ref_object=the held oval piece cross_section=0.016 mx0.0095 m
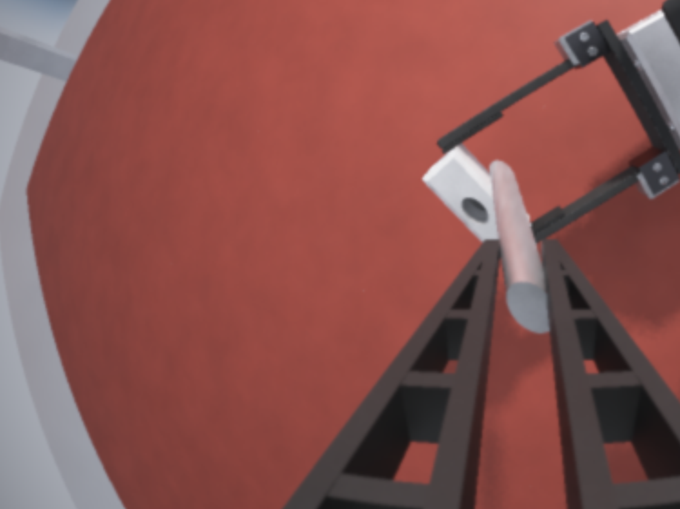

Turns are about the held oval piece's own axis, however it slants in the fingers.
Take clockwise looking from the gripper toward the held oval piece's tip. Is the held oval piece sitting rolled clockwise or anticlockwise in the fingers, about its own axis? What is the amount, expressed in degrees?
30.5 degrees anticlockwise

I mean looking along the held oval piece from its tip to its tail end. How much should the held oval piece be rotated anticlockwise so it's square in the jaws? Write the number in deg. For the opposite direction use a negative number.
30.5

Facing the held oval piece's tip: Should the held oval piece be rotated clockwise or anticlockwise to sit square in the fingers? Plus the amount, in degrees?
30.5 degrees anticlockwise

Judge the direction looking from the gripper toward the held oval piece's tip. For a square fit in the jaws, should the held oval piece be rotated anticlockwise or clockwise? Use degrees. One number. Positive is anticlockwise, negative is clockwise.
-30.5
